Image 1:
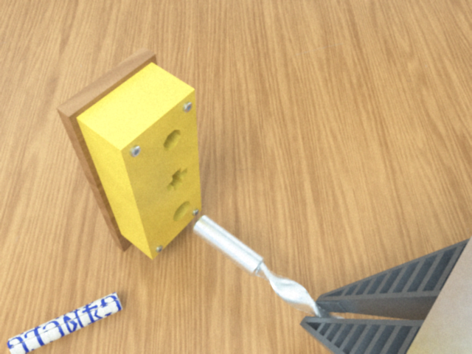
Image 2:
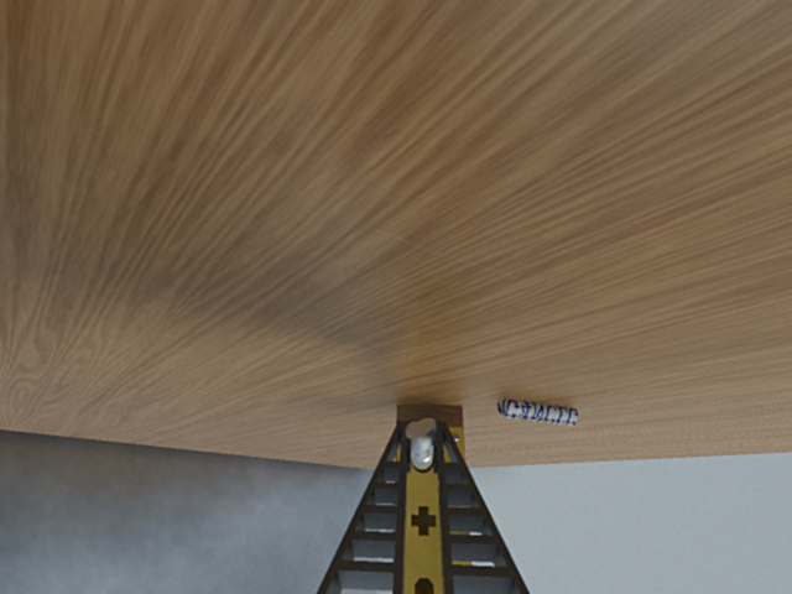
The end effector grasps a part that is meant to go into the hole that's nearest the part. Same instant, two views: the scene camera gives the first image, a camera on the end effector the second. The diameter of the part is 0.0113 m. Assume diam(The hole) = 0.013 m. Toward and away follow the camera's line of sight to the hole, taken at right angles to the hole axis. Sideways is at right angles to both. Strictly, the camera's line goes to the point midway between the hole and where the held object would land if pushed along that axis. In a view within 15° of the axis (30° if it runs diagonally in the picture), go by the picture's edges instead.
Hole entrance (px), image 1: (181, 211)
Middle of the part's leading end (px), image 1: (198, 222)
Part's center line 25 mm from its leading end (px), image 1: (235, 250)
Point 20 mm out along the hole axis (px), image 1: (210, 232)
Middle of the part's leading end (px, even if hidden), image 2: (421, 458)
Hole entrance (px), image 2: (423, 461)
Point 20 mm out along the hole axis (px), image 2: (423, 457)
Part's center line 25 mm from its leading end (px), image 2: (421, 452)
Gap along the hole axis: 11.4 mm
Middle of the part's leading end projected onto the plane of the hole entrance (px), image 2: (421, 460)
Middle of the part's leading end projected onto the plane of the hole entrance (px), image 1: (182, 210)
